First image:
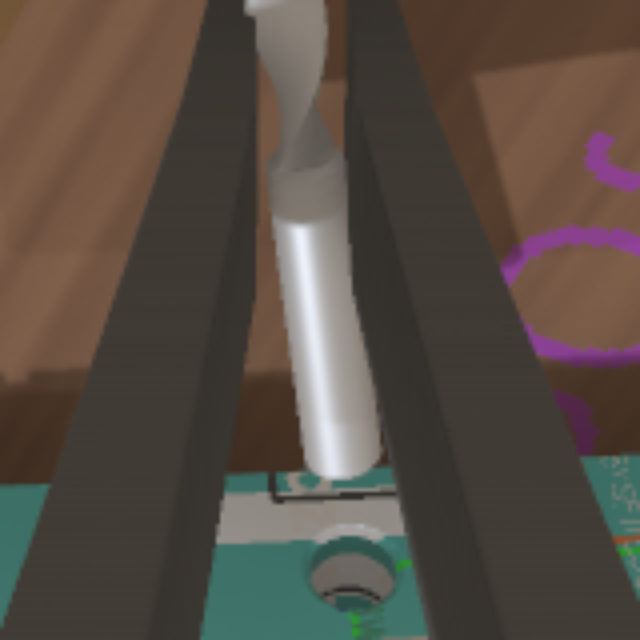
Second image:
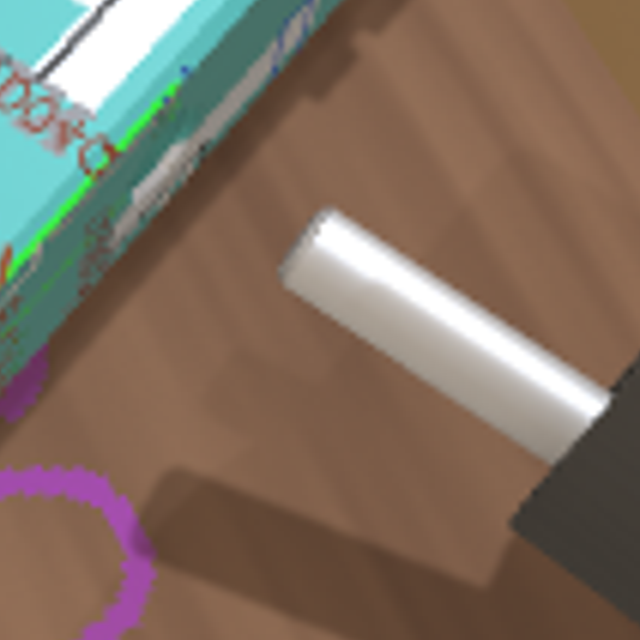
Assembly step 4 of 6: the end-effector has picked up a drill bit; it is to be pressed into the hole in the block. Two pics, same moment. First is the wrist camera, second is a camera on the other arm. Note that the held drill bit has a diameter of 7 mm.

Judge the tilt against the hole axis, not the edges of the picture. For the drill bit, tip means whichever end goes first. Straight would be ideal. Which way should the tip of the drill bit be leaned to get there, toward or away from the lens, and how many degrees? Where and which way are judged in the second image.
Away from the lens, 14°
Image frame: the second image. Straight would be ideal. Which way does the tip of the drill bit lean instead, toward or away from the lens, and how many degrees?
Toward the lens, 14°
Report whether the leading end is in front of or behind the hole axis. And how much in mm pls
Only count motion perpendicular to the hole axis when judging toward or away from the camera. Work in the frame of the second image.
1.7 mm behind
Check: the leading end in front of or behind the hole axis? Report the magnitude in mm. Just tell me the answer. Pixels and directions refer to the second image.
1.7 mm behind
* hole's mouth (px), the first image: (352, 566)
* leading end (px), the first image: (343, 460)
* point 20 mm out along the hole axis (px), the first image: (358, 409)
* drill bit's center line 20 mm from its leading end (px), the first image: (318, 266)
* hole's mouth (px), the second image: (164, 152)
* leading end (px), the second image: (298, 240)
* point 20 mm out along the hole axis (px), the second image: (377, 299)
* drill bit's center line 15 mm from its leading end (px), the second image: (462, 350)
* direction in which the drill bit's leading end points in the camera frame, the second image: [-0.82, -0.56, 0.09]
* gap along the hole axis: 12.3 mm
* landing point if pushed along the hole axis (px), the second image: (170, 152)
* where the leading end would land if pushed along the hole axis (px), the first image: (340, 554)
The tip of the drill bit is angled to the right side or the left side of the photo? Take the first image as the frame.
It is angled to the right side.
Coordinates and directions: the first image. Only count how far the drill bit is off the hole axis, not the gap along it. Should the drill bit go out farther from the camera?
No
